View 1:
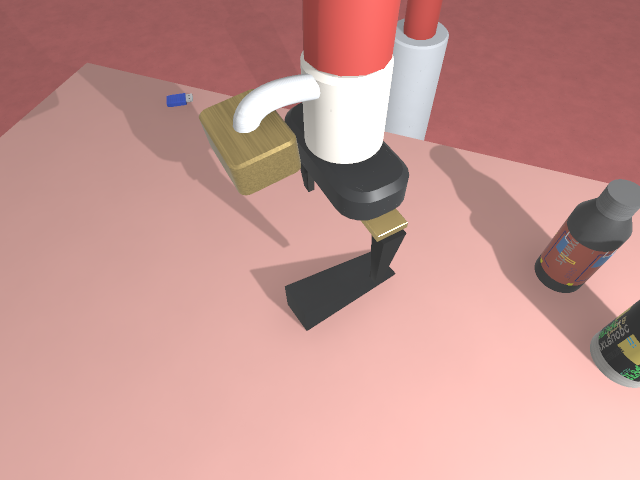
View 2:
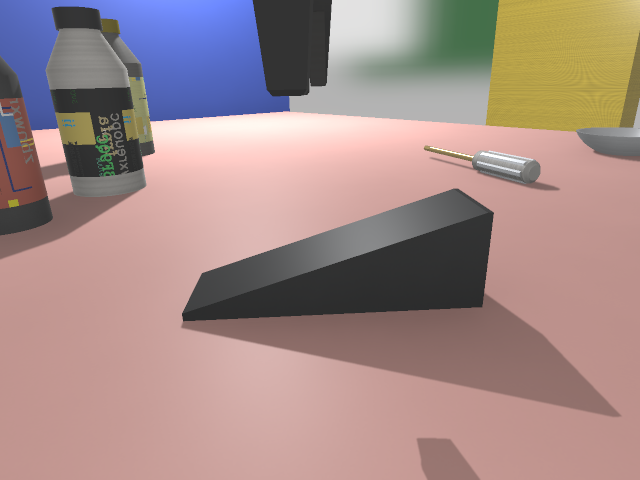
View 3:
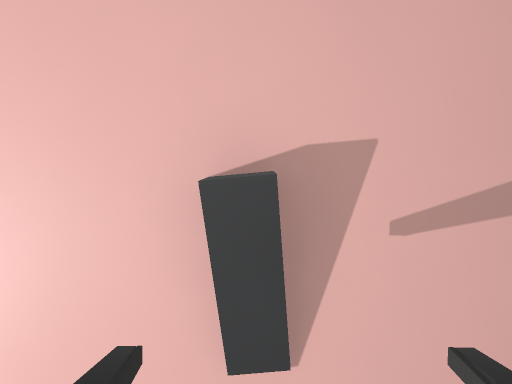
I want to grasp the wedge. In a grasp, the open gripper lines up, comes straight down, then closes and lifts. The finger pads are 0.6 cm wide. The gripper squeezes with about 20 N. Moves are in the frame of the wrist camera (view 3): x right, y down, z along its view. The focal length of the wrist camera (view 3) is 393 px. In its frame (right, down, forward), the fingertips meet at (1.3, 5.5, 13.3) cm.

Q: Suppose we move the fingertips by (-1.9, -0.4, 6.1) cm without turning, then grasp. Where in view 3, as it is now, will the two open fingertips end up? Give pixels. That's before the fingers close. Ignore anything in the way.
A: (139, 294) and (348, 295)

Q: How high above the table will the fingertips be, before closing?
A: 1.5 cm

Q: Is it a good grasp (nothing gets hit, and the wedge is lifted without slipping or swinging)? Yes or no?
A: Yes

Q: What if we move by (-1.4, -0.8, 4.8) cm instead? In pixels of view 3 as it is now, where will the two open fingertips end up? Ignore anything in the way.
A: (142, 294) and (366, 295)

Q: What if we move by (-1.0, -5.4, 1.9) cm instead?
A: (131, 193) and (397, 193)

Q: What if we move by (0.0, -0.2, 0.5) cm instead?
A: (147, 341) and (439, 342)

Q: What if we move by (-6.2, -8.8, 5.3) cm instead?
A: (43, 121) and (260, 122)
